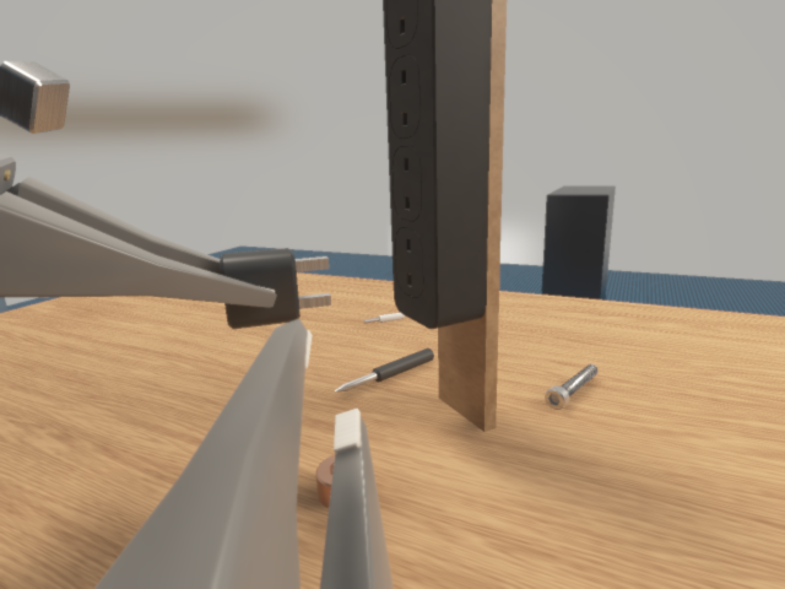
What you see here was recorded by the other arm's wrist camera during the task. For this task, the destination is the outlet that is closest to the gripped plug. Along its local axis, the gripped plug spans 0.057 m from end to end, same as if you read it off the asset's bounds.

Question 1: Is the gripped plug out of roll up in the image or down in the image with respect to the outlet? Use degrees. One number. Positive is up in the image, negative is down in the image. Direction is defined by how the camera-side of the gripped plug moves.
-4

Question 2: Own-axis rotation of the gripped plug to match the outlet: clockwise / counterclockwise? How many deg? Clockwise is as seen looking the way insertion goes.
counterclockwise, 4°

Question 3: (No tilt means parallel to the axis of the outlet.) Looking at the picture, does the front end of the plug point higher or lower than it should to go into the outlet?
lower

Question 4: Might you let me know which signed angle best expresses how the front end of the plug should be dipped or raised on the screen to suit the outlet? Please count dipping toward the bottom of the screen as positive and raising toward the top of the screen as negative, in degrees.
-3°

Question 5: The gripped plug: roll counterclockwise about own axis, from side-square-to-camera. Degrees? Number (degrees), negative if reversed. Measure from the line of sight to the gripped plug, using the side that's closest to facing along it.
-18

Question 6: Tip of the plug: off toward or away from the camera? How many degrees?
Toward, 12°

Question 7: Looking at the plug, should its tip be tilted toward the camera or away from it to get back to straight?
away

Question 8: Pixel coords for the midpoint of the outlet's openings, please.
[408, 262]

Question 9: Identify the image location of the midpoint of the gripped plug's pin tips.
[329, 281]

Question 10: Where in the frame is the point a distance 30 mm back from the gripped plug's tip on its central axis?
[275, 286]

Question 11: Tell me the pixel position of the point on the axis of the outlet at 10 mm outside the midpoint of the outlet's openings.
[394, 264]

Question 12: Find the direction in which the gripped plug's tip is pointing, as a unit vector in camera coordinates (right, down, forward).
[0.96, -0.11, 0.26]

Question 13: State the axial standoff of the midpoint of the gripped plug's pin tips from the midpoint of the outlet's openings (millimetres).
52.1 mm

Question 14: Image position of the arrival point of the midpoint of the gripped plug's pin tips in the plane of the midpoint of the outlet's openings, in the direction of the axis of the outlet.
[408, 268]

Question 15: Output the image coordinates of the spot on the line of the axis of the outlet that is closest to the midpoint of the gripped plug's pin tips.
[329, 274]
